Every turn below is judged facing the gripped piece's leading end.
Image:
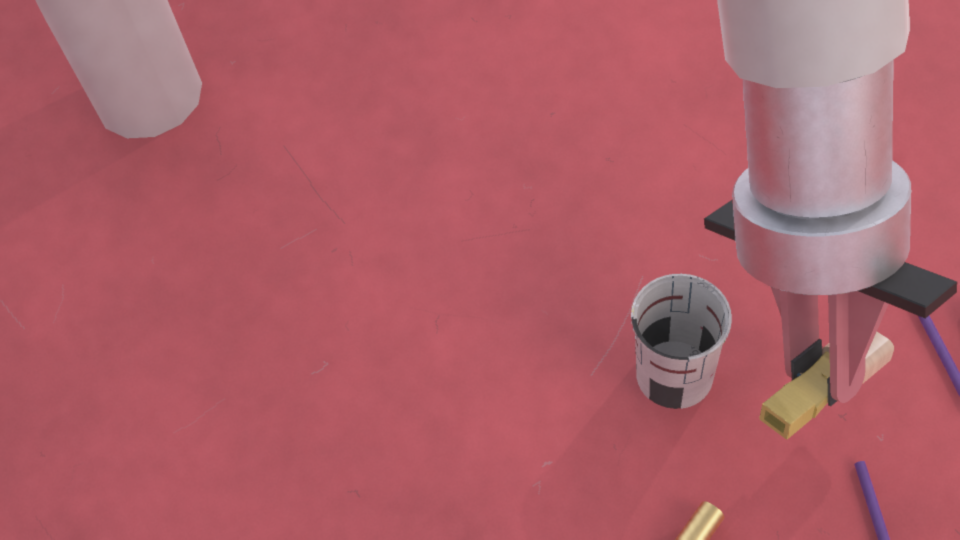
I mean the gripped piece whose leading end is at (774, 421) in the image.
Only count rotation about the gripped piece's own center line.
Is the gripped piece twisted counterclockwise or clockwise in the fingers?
clockwise
